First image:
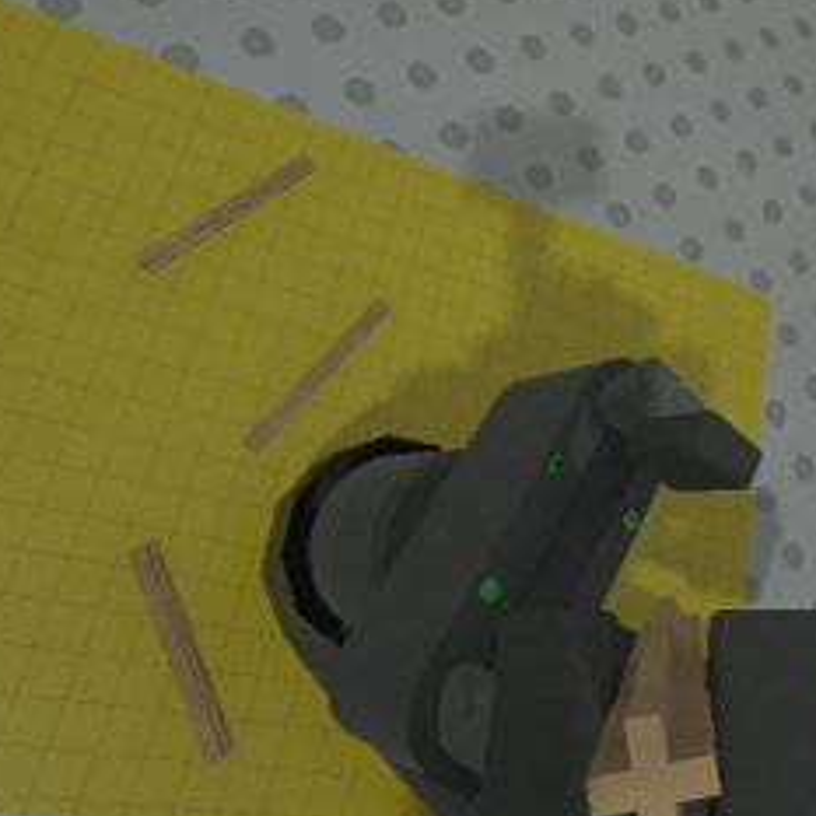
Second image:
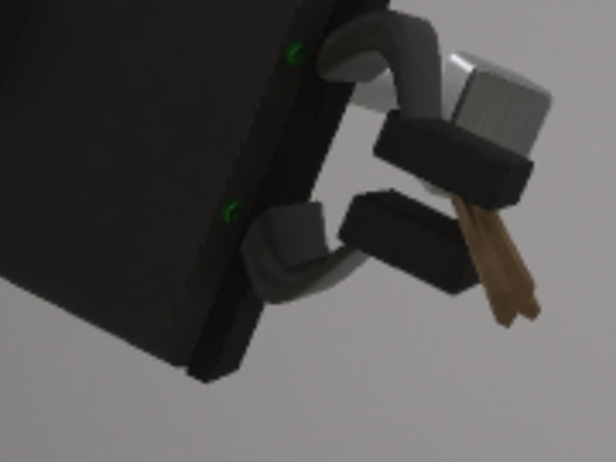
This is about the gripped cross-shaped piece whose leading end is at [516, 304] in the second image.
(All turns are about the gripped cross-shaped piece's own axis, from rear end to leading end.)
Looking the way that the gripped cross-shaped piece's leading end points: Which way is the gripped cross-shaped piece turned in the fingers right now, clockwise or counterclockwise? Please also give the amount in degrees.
counterclockwise, 10.1°

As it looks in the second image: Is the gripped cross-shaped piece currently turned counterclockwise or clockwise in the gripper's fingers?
clockwise

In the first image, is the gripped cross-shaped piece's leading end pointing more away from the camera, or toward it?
away
